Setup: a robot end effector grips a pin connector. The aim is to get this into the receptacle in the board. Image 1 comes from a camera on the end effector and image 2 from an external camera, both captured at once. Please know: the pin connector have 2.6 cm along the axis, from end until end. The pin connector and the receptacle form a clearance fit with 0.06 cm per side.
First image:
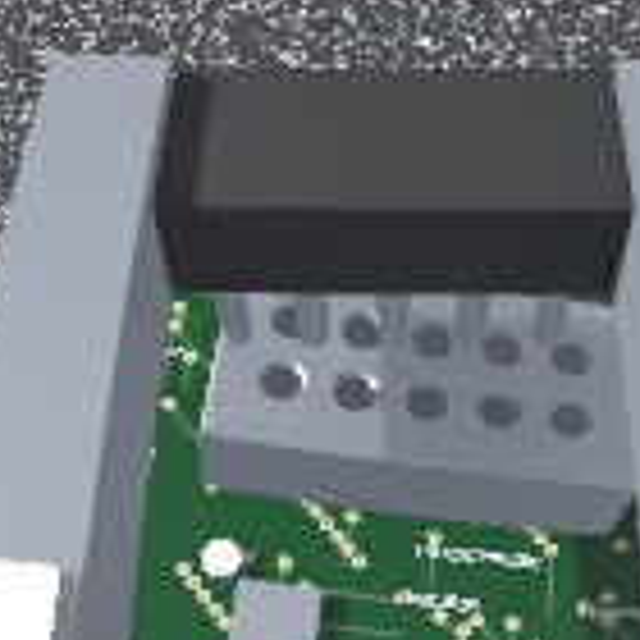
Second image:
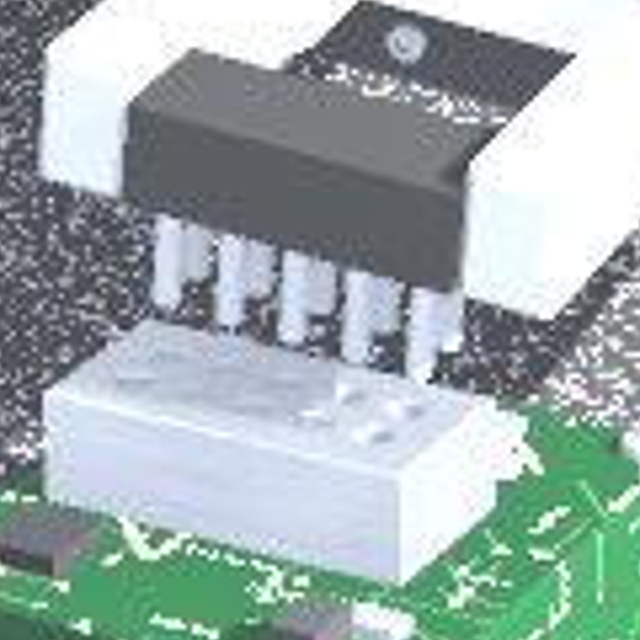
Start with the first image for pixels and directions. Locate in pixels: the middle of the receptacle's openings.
[430, 369]
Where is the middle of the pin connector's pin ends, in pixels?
[392, 303]
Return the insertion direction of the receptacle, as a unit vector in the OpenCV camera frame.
[-0.12, 0.70, 0.71]
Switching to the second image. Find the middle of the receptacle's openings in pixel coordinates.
[269, 393]
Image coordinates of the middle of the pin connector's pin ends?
[305, 322]
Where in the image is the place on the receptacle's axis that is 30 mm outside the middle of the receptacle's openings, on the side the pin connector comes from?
[266, 156]
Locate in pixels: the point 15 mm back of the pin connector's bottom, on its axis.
[315, 207]
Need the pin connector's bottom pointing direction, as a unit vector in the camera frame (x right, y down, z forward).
[-0.08, 0.84, 0.54]
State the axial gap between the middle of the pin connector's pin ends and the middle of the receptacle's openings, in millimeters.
11
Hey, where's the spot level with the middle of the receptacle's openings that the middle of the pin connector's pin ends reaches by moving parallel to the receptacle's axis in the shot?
[306, 407]
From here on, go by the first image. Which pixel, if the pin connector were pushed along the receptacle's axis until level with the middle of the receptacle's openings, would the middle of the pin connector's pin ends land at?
[381, 354]
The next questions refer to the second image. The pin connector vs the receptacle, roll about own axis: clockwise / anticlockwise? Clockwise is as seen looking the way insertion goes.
anticlockwise
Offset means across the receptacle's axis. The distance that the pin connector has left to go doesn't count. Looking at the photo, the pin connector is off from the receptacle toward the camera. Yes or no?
Yes
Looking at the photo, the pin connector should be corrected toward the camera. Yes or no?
No
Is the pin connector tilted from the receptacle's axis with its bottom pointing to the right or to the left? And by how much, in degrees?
5° left
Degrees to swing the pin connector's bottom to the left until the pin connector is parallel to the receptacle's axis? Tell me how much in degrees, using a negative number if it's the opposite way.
-5
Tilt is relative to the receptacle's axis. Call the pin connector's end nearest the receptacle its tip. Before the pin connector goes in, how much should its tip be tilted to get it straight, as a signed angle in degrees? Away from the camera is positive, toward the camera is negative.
-5°
